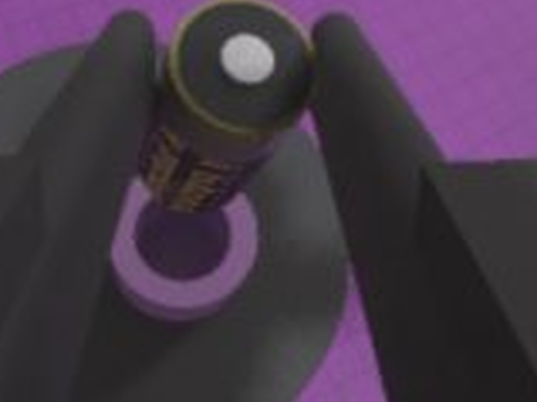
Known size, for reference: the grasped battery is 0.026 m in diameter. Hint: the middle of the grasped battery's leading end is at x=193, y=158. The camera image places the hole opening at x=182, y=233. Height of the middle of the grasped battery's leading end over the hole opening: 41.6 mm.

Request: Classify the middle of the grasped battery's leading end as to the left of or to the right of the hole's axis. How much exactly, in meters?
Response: 0.000 m
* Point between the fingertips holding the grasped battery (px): x=232, y=64
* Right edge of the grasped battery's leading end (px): x=249, y=162
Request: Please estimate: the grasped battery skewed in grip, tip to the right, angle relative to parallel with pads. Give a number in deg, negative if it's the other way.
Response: -12
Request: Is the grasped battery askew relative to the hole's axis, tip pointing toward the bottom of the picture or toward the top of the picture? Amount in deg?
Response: 0 degrees
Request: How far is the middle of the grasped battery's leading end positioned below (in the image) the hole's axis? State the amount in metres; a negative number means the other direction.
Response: -0.008
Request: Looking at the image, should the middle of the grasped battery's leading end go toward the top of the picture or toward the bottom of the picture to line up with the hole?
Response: Down
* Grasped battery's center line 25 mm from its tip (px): x=215, y=117
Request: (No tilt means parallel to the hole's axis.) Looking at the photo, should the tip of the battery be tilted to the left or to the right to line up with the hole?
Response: To the right.
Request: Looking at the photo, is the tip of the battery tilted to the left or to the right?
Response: To the left.
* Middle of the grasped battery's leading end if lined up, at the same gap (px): x=192, y=191
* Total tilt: 6 degrees
